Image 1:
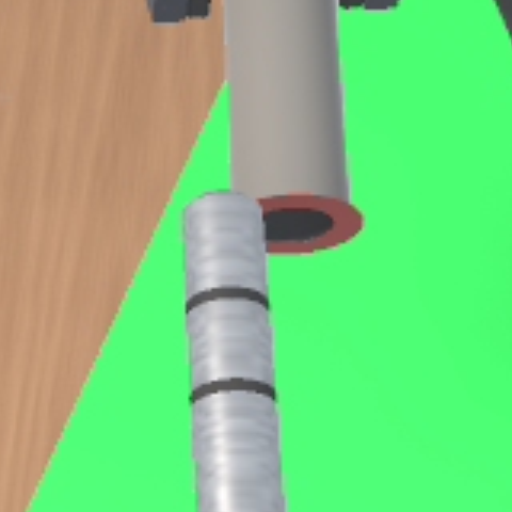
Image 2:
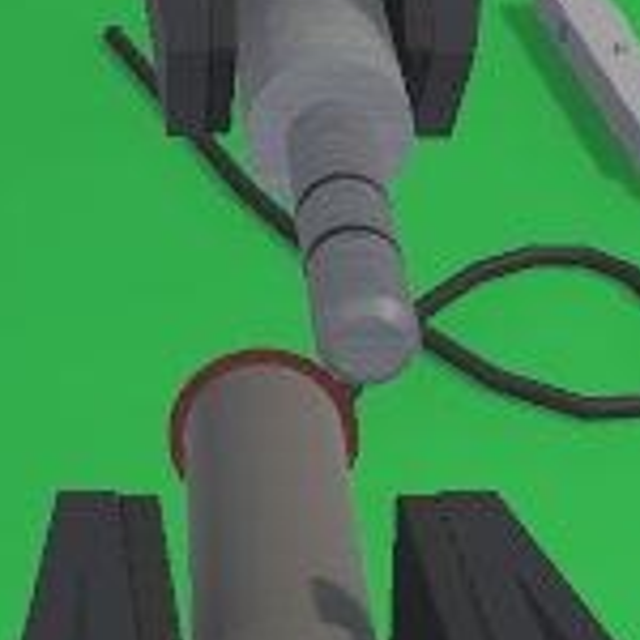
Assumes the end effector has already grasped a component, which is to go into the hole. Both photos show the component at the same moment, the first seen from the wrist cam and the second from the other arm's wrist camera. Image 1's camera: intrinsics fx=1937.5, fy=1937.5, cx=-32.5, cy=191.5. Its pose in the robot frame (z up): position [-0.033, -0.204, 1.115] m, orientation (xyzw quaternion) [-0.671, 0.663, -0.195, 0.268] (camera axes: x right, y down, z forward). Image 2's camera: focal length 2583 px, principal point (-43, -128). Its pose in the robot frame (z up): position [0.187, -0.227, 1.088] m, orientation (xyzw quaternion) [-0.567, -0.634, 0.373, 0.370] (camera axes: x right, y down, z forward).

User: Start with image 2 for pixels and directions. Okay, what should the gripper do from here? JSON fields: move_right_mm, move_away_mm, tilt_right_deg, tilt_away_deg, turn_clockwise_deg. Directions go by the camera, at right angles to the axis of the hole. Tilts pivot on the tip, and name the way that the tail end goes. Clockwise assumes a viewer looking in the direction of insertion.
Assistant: {"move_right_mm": -7.0, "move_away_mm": 4.5, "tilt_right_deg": 0, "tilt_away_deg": 5, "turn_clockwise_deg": 0}
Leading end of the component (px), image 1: (220, 203)
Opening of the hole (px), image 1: (291, 224)
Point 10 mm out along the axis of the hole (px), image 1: (297, 340)
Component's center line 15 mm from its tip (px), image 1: (231, 378)
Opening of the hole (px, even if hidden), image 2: (263, 436)
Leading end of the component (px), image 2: (368, 347)
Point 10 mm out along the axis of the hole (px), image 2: (256, 365)
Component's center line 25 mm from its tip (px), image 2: (334, 167)
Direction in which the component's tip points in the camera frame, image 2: [-0.06, 0.32, -0.94]
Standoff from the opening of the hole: 0.8 mm
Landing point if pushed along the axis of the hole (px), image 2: (369, 353)
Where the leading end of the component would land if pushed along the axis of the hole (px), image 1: (220, 194)

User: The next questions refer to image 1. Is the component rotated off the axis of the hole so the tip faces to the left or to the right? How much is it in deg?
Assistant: Left, 1.4 degrees
